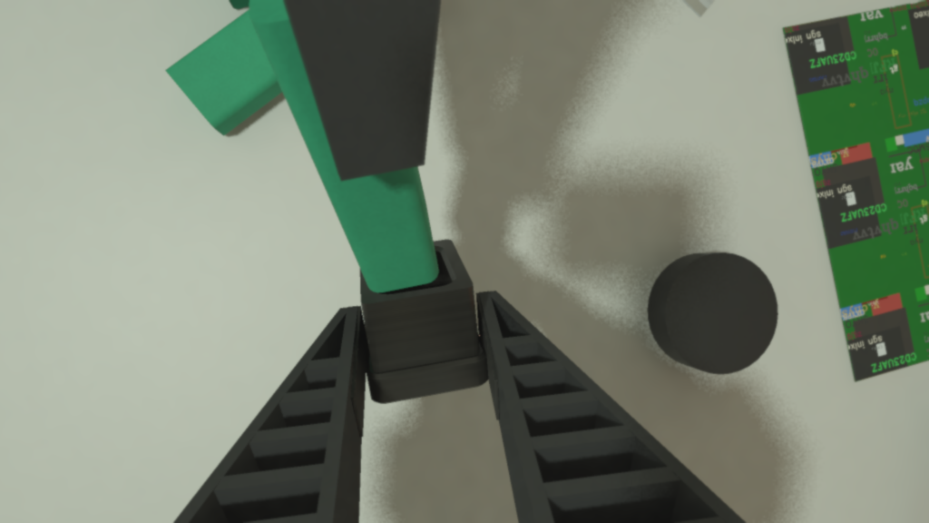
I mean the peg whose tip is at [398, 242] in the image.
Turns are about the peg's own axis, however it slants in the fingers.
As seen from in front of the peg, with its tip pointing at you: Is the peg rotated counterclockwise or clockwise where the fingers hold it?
Counterclockwise
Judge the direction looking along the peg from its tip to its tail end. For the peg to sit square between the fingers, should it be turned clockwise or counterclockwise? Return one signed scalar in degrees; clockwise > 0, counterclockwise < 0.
10
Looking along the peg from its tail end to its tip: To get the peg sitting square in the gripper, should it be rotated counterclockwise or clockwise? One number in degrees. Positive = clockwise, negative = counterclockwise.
-10
